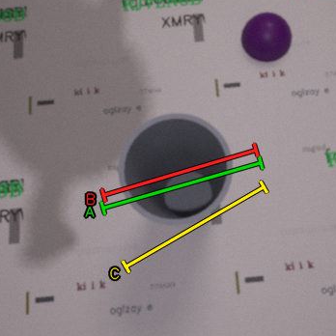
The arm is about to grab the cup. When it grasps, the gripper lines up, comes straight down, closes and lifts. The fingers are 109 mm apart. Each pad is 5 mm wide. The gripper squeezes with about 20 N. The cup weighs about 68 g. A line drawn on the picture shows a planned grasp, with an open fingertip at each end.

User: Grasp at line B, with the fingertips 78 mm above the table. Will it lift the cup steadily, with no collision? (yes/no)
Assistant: yes
